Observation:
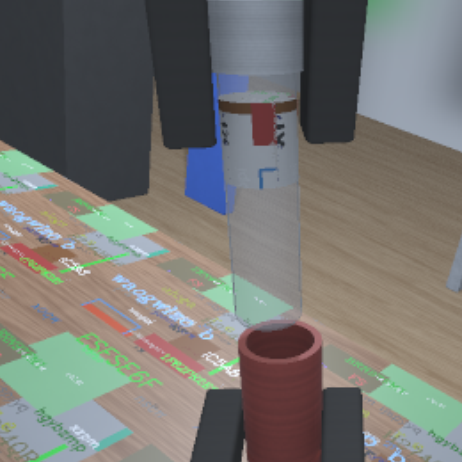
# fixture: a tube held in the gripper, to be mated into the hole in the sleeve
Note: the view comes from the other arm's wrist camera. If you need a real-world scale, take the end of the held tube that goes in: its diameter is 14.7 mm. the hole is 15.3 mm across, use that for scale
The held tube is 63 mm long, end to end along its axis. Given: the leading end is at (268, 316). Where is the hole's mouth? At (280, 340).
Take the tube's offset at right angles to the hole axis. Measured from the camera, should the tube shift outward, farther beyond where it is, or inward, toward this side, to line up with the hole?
Inward
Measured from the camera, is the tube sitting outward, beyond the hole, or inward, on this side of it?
Outward
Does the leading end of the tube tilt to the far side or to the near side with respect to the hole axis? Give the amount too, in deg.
2° to the near side
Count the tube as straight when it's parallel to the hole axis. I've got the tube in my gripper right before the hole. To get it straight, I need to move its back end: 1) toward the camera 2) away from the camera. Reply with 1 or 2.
1
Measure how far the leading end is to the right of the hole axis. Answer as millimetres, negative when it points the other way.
-2.3
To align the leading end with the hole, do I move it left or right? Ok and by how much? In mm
2.3 mm right
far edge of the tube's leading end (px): (268, 303)
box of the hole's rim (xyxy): [245, 323, 314, 359]
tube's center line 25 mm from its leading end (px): (263, 207)
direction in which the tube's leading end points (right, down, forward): [-0.01, 0.89, 0.45]
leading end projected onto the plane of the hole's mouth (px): (269, 335)
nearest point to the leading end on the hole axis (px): (279, 321)
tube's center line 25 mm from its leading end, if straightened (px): (263, 209)
